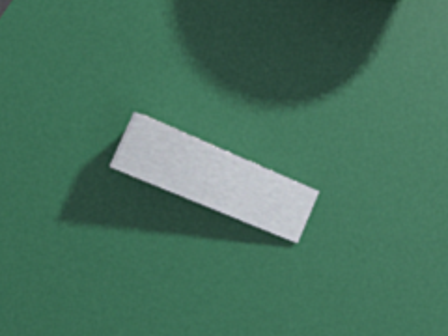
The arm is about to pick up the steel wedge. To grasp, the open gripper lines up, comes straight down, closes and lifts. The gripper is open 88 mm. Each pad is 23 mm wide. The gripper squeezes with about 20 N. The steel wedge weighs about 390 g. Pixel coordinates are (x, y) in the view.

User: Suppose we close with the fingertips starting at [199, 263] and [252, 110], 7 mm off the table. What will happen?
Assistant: It's held firmly, and lifts cleanly.
